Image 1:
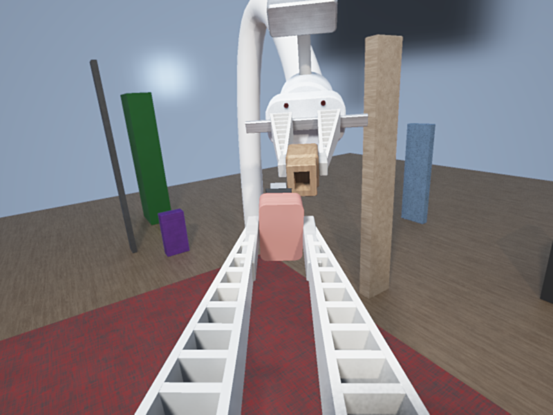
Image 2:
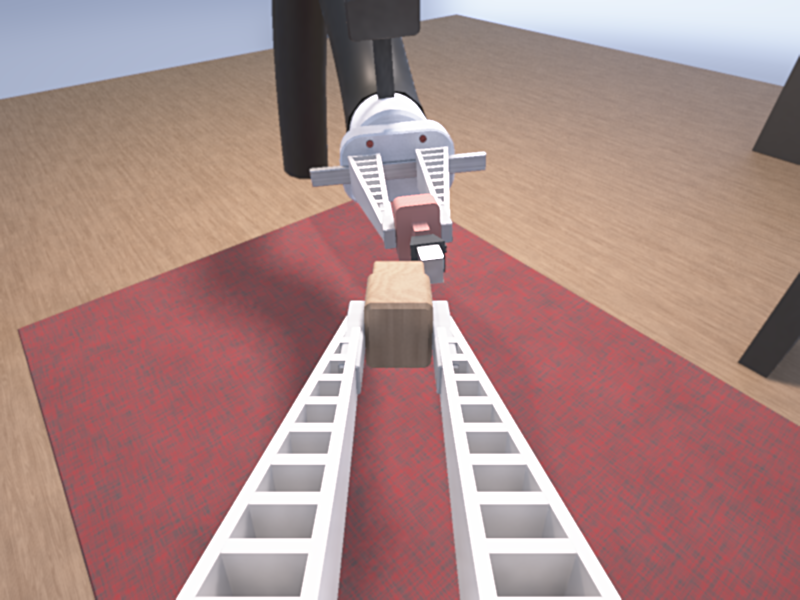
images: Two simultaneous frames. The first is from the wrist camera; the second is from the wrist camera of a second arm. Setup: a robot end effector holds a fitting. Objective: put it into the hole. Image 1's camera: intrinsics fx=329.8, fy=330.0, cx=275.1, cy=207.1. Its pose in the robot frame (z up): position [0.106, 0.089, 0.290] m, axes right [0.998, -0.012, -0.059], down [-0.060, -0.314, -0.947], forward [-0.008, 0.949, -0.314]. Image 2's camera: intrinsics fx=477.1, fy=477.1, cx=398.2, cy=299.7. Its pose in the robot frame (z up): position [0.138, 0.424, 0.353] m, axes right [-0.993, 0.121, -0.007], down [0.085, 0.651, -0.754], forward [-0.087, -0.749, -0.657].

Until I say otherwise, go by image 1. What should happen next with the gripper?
Tilt the fitting's rear end 6° to the left and 4° away from the viewer, pivoting on its tip. Roll it 4° anticlockwise, as seen from its rear end. Shift the fitting 13.5 mm to the right and 2.3 mm toward the viewer. Then push it straight in.
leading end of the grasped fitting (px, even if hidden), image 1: (278, 192)
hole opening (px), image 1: (302, 181)
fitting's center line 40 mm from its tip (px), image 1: (280, 226)
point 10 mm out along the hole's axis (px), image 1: (301, 188)
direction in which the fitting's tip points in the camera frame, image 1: [-0.02, -0.46, 0.89]
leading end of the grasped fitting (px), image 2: (433, 271)
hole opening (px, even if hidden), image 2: (398, 287)
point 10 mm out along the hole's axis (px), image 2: (398, 275)
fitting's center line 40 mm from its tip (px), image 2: (417, 231)
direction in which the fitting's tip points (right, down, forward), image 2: [0.12, 0.52, -0.84]
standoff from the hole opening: 13.4 mm
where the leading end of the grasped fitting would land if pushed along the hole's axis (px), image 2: (435, 287)
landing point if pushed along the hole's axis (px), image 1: (280, 182)
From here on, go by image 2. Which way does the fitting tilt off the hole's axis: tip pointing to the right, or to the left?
right
